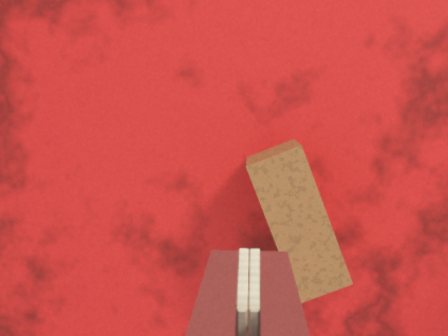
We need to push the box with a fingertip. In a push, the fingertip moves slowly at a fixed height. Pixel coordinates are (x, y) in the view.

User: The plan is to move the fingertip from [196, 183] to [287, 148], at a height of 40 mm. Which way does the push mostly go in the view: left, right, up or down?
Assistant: right

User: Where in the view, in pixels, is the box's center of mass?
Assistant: [296, 215]

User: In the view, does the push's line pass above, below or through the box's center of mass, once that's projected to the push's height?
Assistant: Above it

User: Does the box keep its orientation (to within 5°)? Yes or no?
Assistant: No
